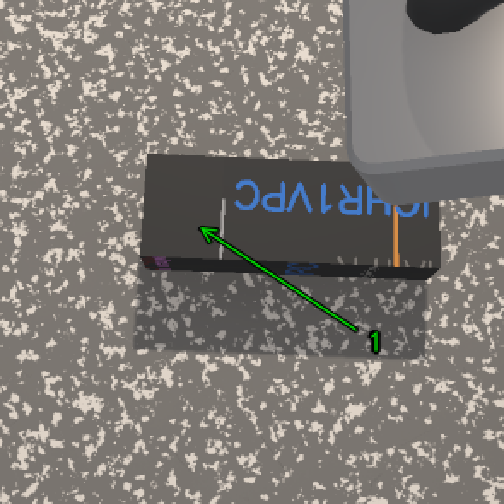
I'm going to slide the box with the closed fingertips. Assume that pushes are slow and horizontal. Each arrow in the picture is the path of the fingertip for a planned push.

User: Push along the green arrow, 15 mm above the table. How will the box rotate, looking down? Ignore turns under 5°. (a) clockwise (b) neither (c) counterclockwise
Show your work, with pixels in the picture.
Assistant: The push goes from (355, 329) to (201, 228).
In the picture, it goes mostly left.
The center of mass is at (289, 218). Projected to the push's height, it's at (290, 214).
The push's line passes below the center of mass.
Pushing left, below the center of mass, turns it clockwise.
Answer: a
